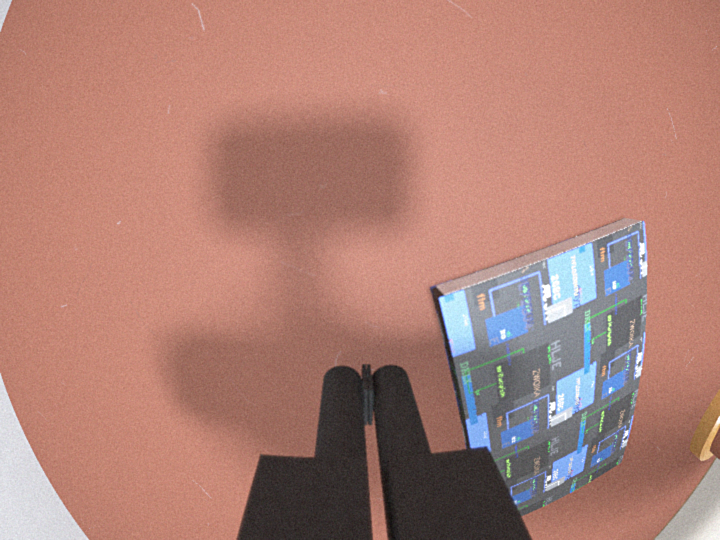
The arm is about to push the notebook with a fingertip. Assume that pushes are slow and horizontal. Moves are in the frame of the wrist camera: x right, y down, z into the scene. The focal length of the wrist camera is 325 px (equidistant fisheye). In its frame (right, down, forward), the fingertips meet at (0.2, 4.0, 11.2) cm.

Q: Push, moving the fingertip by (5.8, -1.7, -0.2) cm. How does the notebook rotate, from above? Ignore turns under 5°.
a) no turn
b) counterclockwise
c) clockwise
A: c

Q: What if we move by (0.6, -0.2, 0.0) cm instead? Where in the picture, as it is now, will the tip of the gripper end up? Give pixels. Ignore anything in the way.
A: (382, 375)

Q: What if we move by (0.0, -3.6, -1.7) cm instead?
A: (367, 281)
